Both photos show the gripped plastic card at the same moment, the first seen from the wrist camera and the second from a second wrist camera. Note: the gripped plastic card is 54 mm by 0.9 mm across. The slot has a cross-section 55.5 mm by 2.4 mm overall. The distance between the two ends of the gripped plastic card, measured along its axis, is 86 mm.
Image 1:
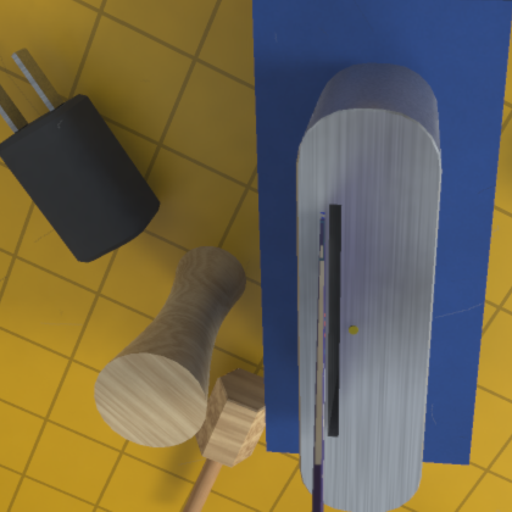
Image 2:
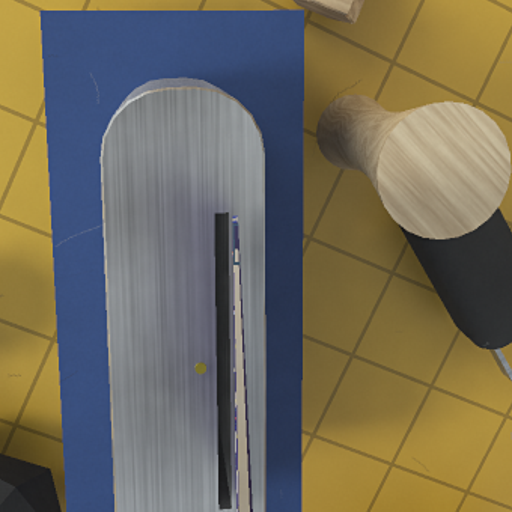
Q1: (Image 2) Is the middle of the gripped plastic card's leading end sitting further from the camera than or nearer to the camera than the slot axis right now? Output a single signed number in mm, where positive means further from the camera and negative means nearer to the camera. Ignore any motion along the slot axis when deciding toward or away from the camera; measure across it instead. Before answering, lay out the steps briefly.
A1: Image 2: tip at (237, 364), slot at (223, 366)
Image 1: tip at (322, 334), slot at (334, 328)
Let g be the gap along the axis, d the offset away from image 2's camera, and s the offset to the right in image 2
s ≈ 2.4 mm
In image 2 it looks 0.2 mm out along the axis: 0.45 g + 0.89 d - 0.02 s = 0.2
In image 1 it looks 1.7 mm out along the axis: 0.53 g - 0.8 d + 0.28 s = 1.7
Solving: g = 1.3 mm, d = -0.4 mm
Answer: -0.4

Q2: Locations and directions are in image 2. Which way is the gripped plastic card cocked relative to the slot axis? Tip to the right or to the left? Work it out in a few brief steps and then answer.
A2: Tip at (237, 364)
30 mm back along its center line: (240, 480)
If it were straight, that would be at (263, 470)
The difference has a component of 24.9 px to the left
At about 7.69 px/mm, that's 24.9 / 7.69 = 3.2 mm
Its back end leans asin(3.2 / 30) = 6° that way, so its tip points to the right
Answer: right

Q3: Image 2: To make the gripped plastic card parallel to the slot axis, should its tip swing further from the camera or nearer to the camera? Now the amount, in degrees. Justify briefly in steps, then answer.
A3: If it were straight, the gripped plastic card would be seen about 27° from end-on
It's seen about 29° from end-on
Its back end leans 29 - 27 = 2° further from the camera, so its tip points nearer to the camera
Answer: further, 2 degrees
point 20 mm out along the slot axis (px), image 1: (323, 385)
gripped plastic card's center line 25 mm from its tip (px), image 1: (321, 405)
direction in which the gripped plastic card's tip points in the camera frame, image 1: [-0.02, -0.37, 0.93]
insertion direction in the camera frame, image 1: [0.08, -0.41, 0.91]
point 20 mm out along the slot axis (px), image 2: (236, 429)
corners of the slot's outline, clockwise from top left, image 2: (214, 213), (228, 212), (232, 508), (218, 509)
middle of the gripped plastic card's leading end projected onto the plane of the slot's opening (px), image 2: (236, 361)
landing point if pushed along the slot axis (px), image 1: (323, 331)

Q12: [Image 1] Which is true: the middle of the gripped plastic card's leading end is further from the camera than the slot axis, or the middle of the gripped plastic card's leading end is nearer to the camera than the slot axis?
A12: further

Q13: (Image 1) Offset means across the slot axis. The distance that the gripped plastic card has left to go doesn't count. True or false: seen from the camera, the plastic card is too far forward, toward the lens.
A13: False
